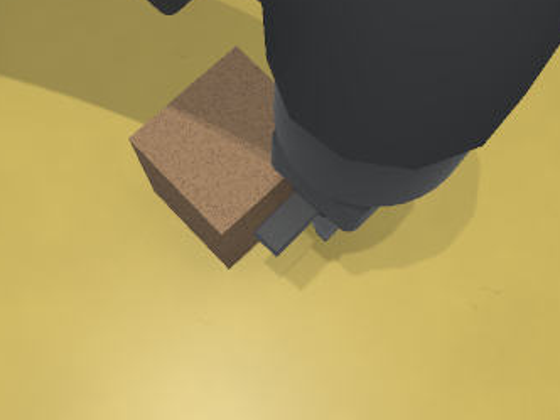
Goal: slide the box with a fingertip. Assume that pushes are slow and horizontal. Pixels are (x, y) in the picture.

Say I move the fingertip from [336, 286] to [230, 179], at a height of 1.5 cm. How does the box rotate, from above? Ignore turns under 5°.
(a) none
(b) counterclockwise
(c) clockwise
a
